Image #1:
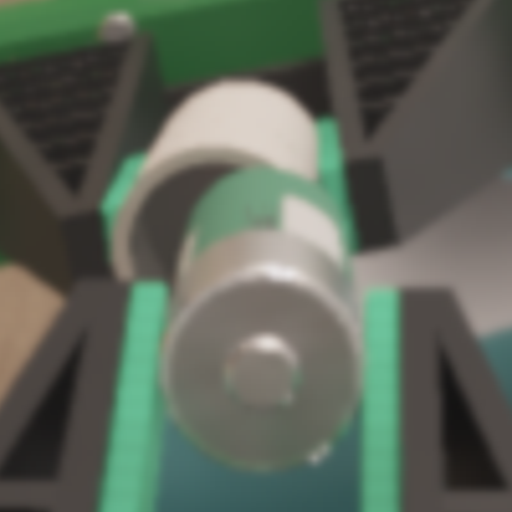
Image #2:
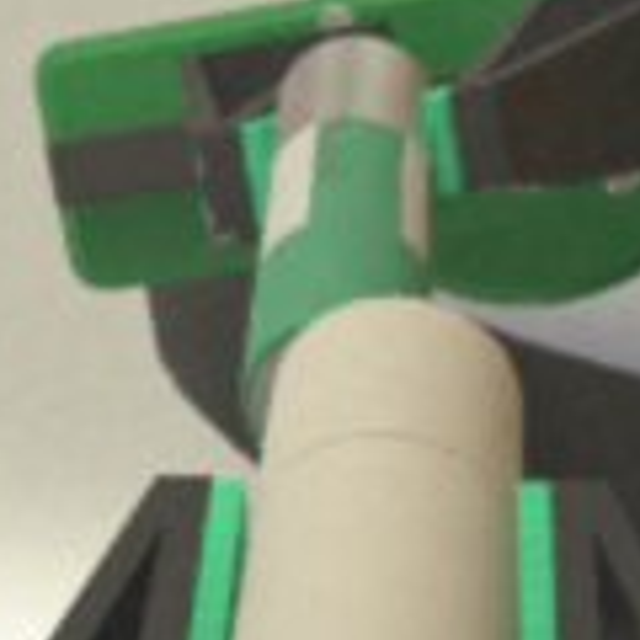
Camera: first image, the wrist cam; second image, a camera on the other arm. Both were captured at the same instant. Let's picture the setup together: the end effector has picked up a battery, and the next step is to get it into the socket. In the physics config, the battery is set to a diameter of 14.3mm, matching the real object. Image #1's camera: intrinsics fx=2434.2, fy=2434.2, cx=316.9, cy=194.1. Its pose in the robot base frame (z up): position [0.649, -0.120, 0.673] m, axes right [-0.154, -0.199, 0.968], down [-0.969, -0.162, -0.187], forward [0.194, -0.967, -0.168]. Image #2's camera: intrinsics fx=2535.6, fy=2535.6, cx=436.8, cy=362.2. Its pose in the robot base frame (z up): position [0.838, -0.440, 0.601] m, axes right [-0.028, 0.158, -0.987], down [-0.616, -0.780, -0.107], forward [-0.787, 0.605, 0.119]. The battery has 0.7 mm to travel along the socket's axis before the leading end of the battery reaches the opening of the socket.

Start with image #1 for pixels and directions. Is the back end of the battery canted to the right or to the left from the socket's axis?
right
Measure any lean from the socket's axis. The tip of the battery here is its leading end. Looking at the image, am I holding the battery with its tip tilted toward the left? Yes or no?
Yes
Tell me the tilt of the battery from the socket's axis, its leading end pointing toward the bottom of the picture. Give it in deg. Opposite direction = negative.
0
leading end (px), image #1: [266, 245]
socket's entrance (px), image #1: [215, 247]
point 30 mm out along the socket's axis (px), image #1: [193, 315]
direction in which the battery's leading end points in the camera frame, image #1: [-0.02, -0.15, 0.99]
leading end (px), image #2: [336, 403]
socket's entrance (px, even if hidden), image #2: [396, 402]
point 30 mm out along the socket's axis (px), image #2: [413, 208]
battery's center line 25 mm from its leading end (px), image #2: [348, 239]
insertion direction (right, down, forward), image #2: [-0.03, 0.54, -0.84]
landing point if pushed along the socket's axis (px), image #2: [335, 408]
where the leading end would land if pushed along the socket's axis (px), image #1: [266, 244]
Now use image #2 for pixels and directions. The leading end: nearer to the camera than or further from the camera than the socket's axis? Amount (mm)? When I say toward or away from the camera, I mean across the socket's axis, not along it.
1.0 mm further
